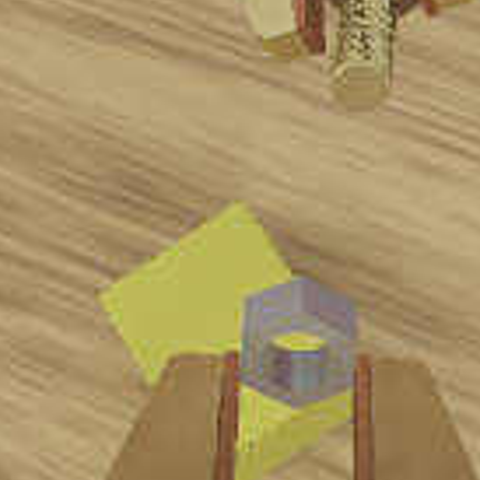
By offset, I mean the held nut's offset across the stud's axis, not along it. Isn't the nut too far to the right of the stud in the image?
No

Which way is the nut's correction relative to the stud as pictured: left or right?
Right

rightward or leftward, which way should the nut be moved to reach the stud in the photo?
rightward

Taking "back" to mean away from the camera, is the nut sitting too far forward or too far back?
too far back
